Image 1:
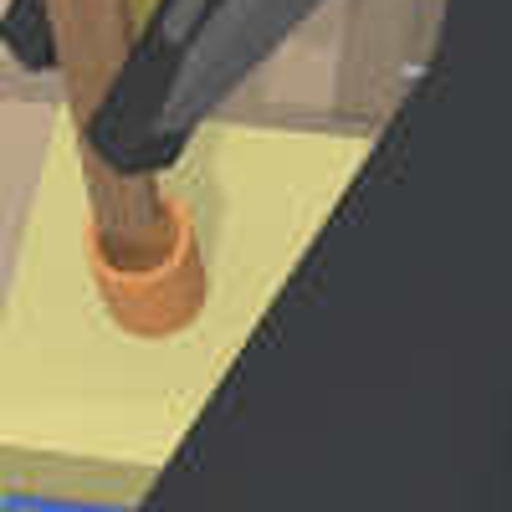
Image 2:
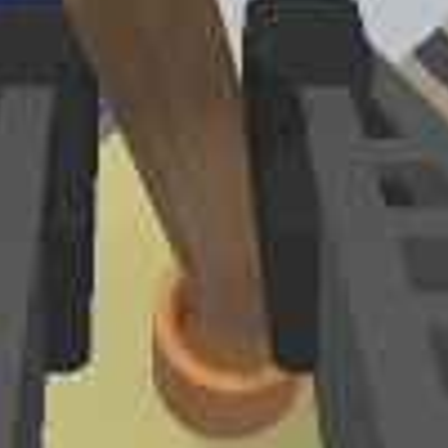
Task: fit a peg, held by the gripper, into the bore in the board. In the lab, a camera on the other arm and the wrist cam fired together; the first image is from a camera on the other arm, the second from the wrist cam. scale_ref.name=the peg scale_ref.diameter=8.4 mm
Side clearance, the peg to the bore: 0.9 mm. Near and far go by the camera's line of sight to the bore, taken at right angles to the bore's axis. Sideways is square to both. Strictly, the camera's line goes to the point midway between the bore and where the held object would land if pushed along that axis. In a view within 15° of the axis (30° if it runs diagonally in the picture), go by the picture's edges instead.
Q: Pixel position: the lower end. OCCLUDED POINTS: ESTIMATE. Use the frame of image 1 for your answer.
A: [126, 208]
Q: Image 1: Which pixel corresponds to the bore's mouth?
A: [136, 234]
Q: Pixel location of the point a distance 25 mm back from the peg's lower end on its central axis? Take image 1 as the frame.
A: [113, 135]
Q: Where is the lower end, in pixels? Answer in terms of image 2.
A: [246, 289]
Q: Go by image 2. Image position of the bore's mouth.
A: [234, 311]
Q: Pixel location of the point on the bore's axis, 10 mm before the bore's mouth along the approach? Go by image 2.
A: [239, 275]
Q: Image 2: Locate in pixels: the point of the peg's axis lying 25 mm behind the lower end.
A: [209, 189]
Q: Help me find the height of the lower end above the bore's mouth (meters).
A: 0.006
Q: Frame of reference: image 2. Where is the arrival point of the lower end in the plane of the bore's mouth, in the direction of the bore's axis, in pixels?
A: [242, 311]
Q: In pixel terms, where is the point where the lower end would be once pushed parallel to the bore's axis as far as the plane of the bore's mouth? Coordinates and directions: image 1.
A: [134, 230]
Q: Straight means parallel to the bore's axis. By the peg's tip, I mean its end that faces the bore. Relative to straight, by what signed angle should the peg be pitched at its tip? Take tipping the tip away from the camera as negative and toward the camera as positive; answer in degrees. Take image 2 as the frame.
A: +2°
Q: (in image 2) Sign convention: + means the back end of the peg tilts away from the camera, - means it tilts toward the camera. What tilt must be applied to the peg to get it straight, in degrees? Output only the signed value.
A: +2
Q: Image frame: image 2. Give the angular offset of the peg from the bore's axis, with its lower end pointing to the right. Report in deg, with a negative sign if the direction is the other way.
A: 8
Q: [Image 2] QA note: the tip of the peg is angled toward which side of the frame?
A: Right
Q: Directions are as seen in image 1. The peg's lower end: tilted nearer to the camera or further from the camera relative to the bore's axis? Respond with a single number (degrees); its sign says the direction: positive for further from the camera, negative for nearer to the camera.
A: 8
